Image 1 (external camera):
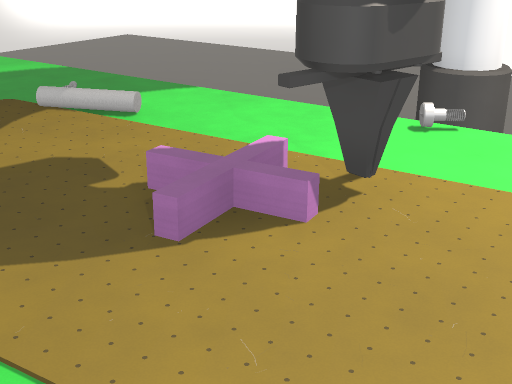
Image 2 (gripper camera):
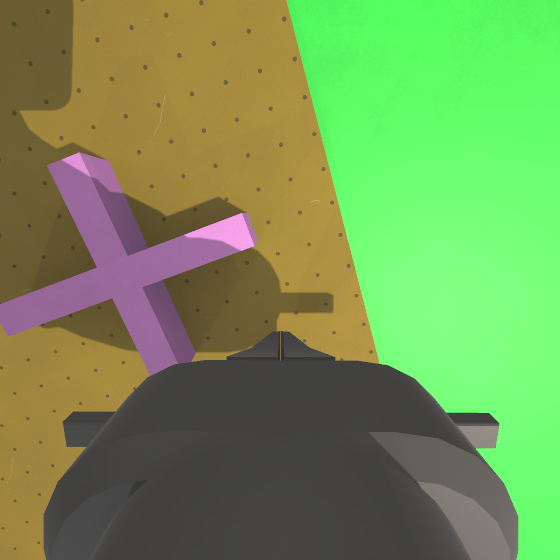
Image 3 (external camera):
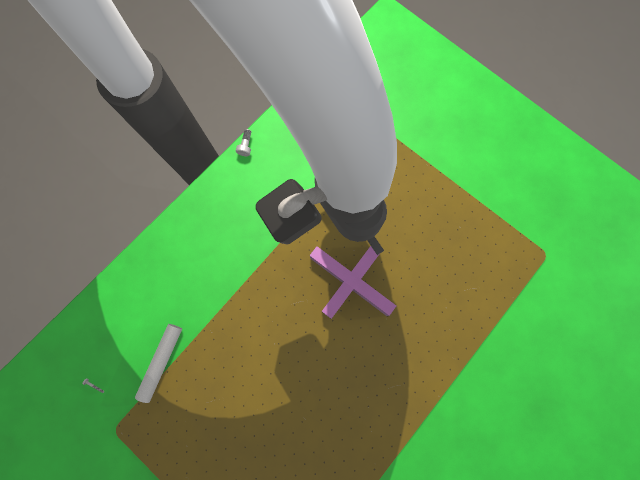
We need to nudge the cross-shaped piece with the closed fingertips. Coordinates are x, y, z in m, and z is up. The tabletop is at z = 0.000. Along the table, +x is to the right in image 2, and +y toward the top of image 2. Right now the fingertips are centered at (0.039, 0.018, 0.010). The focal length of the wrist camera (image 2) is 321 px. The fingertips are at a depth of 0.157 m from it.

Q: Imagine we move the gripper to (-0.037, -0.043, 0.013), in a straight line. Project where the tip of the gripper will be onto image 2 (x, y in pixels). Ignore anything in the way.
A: (136, 456)

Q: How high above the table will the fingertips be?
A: 0.013 m

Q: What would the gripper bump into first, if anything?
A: Nothing
